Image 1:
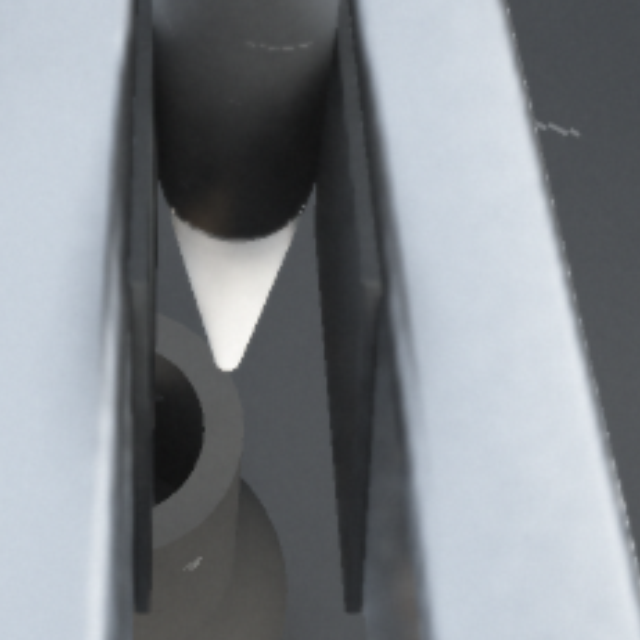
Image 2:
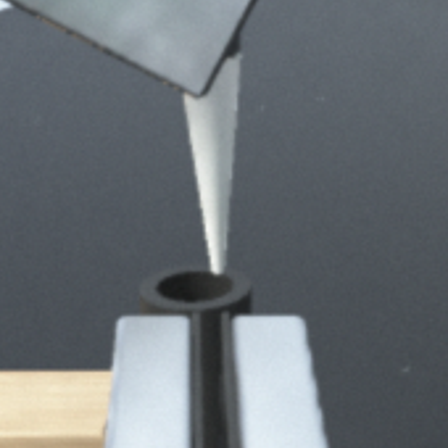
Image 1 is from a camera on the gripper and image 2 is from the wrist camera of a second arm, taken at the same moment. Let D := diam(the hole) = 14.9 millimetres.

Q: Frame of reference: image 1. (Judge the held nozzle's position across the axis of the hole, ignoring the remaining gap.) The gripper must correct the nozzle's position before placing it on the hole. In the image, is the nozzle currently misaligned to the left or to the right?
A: To the right
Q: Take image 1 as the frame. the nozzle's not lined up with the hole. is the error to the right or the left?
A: to the right
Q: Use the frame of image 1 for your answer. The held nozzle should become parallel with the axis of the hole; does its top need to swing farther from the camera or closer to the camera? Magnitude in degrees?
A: 0.0°
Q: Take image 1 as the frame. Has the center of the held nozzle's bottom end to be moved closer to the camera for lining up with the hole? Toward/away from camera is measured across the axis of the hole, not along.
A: Yes
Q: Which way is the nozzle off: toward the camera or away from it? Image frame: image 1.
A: Away from the camera, 3.7 mm.
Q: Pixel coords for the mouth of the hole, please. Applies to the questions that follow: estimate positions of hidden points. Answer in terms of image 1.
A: (115, 428)
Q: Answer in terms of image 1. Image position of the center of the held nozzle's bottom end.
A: (227, 358)
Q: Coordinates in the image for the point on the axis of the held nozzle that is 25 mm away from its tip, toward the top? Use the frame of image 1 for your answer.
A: (233, 244)
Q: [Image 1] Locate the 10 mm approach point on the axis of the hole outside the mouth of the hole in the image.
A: (111, 390)
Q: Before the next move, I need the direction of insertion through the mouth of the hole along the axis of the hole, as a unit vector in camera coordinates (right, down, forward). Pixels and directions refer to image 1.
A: [0.00, 0.45, 0.89]
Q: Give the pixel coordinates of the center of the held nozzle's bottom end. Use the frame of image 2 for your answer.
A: (218, 271)
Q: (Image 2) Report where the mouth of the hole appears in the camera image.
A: (194, 286)
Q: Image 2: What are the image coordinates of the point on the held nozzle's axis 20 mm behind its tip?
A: (213, 164)
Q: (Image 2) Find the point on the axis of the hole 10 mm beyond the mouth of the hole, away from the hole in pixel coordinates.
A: (192, 237)
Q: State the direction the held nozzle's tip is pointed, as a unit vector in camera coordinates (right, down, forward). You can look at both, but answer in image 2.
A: [0.05, 0.88, 0.47]
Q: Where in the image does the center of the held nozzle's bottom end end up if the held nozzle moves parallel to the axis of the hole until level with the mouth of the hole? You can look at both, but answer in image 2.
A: (219, 304)
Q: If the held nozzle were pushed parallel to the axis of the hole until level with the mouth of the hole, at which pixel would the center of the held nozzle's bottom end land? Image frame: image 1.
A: (226, 384)
